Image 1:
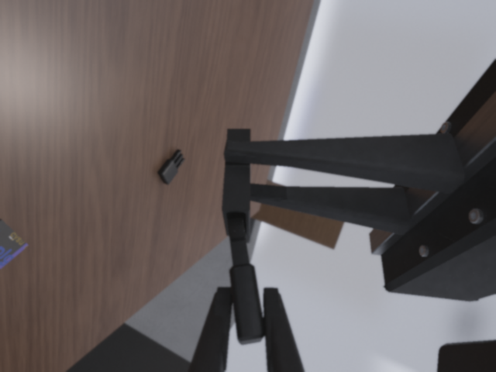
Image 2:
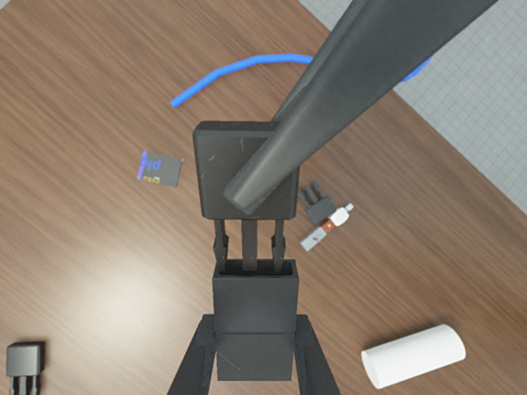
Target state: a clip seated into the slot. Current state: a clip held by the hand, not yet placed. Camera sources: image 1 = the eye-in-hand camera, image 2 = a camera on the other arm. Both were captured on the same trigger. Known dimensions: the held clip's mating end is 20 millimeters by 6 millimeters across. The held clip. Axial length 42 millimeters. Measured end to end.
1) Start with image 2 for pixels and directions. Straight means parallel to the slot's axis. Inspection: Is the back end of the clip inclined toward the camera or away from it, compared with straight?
The back end is inclined 9° toward the camera.

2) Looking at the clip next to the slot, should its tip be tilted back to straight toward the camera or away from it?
Its tip should be tilted back toward the camera.

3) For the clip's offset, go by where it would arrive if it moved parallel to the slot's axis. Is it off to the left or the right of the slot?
left

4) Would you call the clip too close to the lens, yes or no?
No
